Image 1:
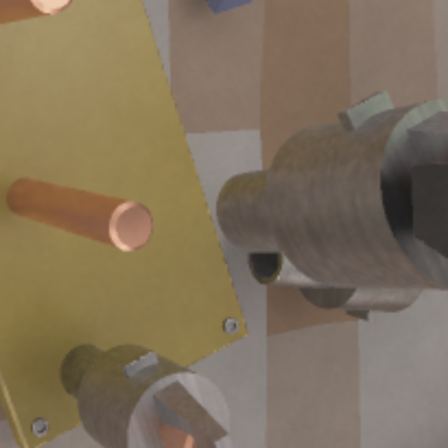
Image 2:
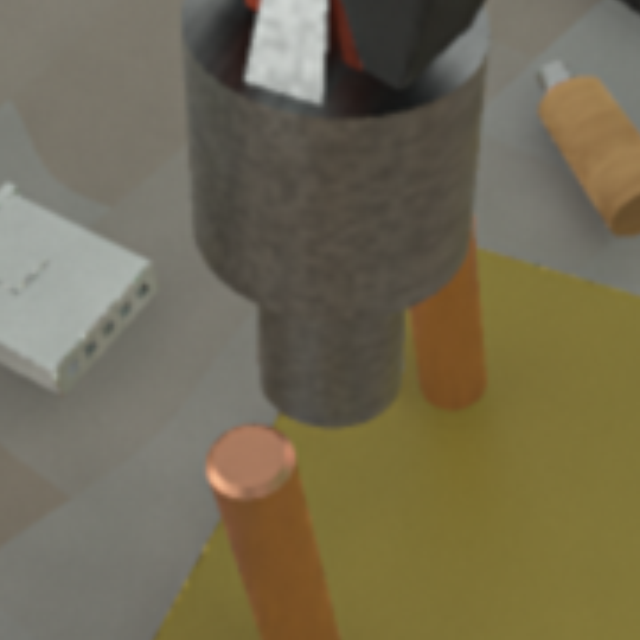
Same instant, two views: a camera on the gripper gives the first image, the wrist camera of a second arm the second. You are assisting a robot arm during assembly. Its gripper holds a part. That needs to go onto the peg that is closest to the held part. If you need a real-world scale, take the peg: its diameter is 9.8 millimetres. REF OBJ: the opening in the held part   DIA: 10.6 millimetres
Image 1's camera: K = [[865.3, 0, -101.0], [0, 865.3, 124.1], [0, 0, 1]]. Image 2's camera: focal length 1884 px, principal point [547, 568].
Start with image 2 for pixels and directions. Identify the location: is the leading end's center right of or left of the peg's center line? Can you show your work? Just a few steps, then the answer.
Leading end at [330, 377], peg at [249, 456]
Gap along the axis ≈ 19.6 mm
Pushed straight on, it lands at [352, 484]
Its miss has a component of 93.9 px right
Scale that way ≈ 9.29 px/mm
Offset = 93.9 / 9.29 = 10.1 mm
Answer: right

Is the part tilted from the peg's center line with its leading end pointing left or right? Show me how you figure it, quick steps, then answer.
Leading end at [330, 377]
30 mm back along its center line: [334, 135]
If it were straight, that would be at [288, 171]
The difference has a component of 54.4 px right
At about 11.69 px/mm, that's 54.4 / 11.69 = 4.7 mm
Its tail end leans asin(4.7 / 30) = 9° that way, so its leading end points left
Answer: left

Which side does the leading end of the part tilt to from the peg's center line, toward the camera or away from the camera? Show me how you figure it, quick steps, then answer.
Leading end at [330, 377]
30 mm back along its center line: [334, 135]
If it were straight, that would be at [288, 171]
The difference has a component of 29.2 px away from the camera
At about 8.81 px/mm, that's 29.2 / 8.81 = 3.3 mm
Its tail end leans asin(3.3 / 30) = 6° that way, so its leading end points toward the camera
Answer: toward

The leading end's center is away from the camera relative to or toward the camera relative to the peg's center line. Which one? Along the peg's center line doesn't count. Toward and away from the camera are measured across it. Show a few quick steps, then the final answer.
Image 2: leading end at [330, 377], peg at [249, 456]
Image 1: leading end at [249, 212], peg at [134, 226]
Let g be the gap along the axis, d the offset away from image 2's camera, and s the offset to the right in image 2
s ≈ 10.1 mm
In image 2 it looks 5.4 mm out along the axis: 0.57 g + 0.82 d - 0.04 s = 5.4
In image 1 it looks 18.4 mm out along the axis: 0.54 g - 0.81 d + 0.24 s = 18.4
Solving: g = 19.7 mm, d = -6.6 mm
Answer: toward
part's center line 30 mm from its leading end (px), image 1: [386, 199]
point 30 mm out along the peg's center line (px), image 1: [235, 254]
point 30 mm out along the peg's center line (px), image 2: [199, 283]
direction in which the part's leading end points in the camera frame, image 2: [-0.10, 0.62, 0.78]
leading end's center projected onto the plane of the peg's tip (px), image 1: [183, 199]
